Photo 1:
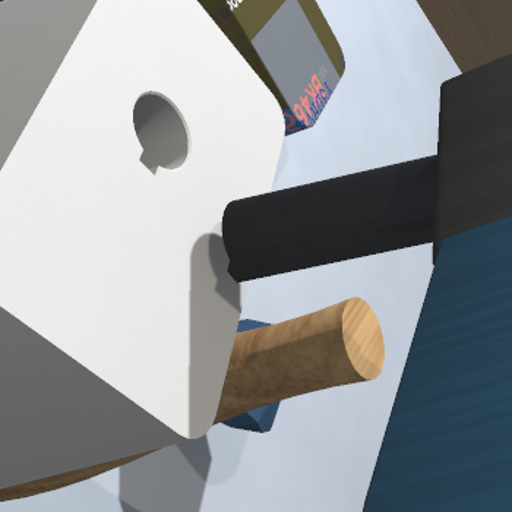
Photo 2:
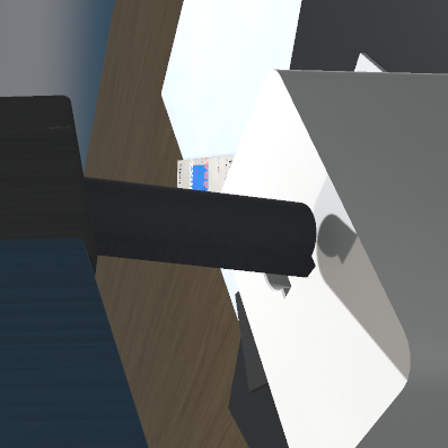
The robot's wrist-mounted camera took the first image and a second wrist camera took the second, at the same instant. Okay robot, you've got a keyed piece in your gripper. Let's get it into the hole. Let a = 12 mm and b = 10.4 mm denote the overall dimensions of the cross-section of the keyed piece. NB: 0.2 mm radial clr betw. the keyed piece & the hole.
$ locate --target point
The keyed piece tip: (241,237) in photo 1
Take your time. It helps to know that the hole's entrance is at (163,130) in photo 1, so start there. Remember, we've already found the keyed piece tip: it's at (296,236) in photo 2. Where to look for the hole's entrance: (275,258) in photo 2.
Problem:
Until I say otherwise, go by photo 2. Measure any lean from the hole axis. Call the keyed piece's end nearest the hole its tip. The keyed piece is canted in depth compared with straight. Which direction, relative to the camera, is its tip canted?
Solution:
Away from the camera
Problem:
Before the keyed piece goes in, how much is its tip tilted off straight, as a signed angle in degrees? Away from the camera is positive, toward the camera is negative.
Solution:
+5°
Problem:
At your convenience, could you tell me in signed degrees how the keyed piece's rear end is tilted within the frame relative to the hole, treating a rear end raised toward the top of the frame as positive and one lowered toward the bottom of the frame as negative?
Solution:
+5°
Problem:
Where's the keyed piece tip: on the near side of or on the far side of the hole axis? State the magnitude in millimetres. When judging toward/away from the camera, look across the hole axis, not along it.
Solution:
near side, 16.9 mm
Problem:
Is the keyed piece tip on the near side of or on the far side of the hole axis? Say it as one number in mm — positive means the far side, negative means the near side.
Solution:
-16.9
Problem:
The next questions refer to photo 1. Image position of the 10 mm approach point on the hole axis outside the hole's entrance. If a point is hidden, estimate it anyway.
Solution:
(225,107)
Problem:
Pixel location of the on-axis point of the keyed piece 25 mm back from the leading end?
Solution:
(413,199)
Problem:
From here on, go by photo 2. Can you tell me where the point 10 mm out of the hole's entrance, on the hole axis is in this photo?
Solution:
(217,257)
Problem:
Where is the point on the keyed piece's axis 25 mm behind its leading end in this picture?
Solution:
(137,218)
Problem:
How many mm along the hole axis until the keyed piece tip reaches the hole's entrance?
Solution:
4.0 mm
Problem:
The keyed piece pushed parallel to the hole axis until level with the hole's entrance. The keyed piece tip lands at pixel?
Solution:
(322,237)
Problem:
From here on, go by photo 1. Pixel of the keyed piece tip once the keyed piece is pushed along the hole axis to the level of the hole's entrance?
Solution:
(217,245)
